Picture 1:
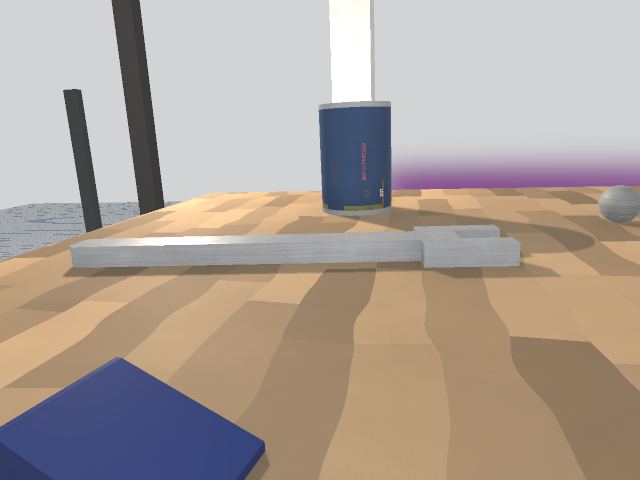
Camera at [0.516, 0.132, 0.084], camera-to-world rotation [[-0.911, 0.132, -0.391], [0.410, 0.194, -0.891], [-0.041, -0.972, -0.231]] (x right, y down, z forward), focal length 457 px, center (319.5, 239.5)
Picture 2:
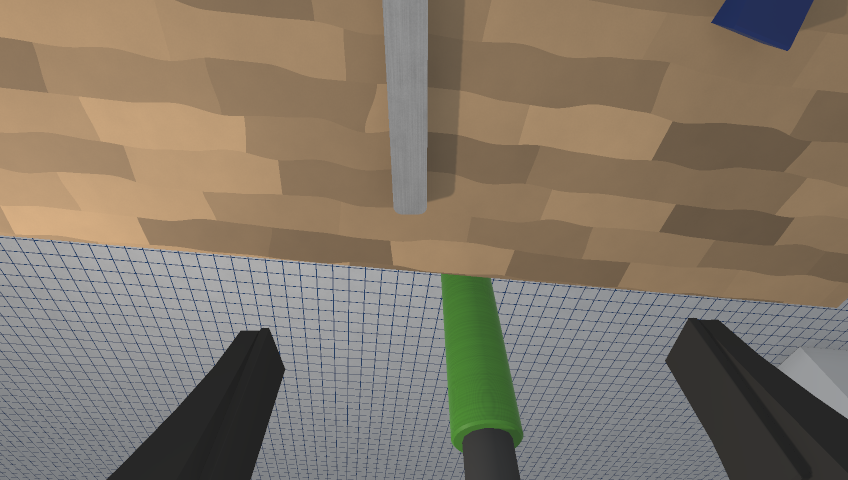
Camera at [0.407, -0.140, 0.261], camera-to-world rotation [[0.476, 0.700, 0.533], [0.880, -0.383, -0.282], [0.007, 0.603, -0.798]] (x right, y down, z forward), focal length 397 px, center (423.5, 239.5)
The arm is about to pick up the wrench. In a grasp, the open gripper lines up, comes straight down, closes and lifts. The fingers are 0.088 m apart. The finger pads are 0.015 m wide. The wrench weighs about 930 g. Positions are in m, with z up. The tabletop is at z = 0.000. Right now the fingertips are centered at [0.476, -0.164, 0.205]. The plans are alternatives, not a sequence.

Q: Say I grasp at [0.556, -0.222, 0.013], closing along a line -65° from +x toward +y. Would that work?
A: No.

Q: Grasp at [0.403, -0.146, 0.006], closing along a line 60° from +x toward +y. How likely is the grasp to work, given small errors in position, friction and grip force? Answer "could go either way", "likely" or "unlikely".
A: likely

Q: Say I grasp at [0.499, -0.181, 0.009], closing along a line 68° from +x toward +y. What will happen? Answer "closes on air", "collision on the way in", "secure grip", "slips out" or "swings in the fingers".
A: swings in the fingers

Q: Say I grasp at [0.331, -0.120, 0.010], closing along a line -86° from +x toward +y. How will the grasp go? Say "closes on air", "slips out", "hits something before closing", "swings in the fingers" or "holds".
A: hits something before closing

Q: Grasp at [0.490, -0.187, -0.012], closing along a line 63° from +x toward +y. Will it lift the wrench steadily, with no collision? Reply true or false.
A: false

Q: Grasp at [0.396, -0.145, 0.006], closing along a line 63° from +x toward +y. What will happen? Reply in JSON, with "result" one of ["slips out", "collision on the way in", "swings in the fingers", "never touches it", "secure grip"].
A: {"result": "secure grip"}

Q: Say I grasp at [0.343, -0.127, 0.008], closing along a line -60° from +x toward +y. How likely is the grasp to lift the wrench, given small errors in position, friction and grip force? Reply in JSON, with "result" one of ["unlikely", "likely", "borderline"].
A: {"result": "unlikely"}

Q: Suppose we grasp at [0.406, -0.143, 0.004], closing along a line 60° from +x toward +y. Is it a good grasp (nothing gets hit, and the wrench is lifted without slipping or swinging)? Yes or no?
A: Yes

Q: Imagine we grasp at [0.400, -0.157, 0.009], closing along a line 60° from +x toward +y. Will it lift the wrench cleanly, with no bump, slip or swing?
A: Yes.
